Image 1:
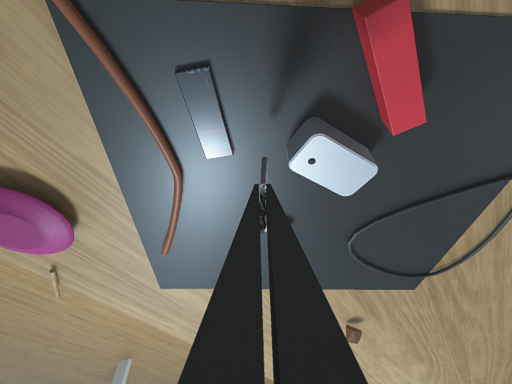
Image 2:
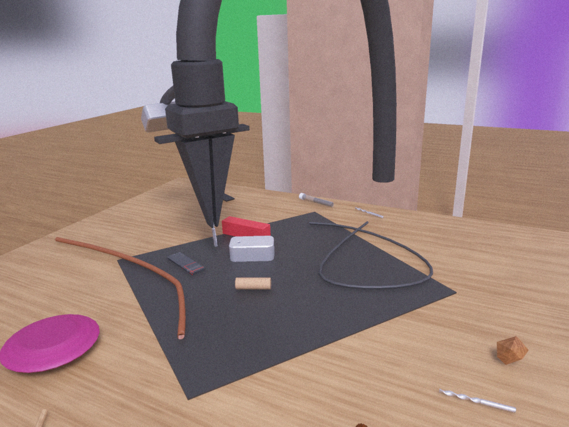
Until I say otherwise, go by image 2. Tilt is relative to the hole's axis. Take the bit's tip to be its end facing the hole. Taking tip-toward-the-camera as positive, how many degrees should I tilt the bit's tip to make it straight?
2.5 degrees
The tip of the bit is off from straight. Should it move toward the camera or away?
toward
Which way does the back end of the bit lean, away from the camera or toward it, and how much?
Toward the camera, 2.5 degrees.
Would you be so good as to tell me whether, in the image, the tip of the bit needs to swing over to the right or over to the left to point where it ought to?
It needs to swing 2.5° over to the left.
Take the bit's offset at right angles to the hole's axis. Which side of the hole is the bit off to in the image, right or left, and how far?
Left, 30.6 mm
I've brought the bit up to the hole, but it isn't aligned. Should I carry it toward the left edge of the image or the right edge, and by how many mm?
The right edge, 30.6 mm
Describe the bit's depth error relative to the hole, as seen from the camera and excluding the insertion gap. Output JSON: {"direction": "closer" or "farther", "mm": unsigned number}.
{"direction": "closer", "mm": 9.0}
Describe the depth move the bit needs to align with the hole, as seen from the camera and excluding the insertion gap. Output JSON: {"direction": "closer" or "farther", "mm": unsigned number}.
{"direction": "farther", "mm": 9.0}
